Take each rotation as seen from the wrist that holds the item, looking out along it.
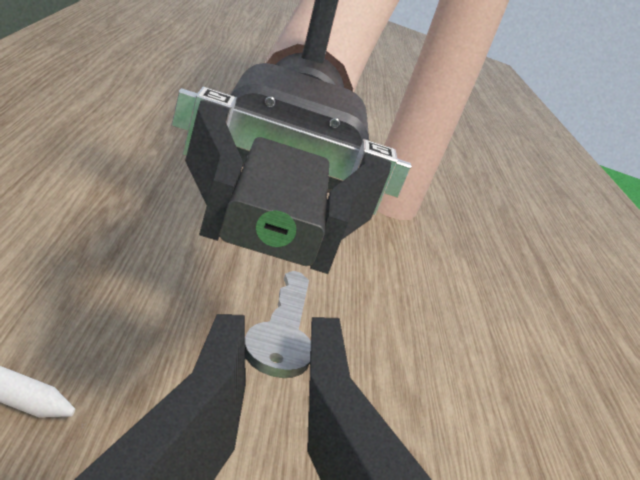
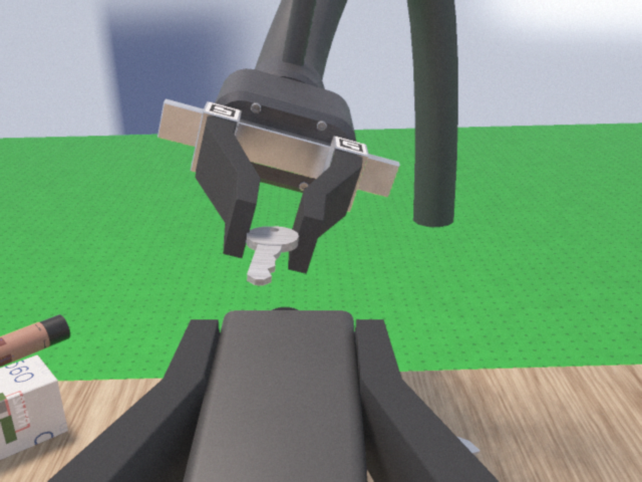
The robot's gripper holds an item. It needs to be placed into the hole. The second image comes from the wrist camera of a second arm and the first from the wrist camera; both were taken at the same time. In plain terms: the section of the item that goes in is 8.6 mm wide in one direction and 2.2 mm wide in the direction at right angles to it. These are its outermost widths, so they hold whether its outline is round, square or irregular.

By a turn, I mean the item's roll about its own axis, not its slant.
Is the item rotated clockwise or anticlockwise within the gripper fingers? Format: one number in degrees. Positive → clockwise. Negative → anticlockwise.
+13
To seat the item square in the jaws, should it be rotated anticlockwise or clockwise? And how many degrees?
anticlockwise, 13 degrees
